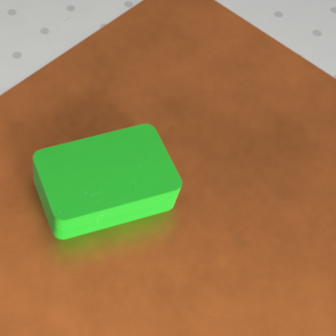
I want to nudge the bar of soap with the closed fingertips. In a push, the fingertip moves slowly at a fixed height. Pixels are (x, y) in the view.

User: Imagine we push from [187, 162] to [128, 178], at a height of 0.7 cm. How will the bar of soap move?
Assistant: It slides along with almost no turn.
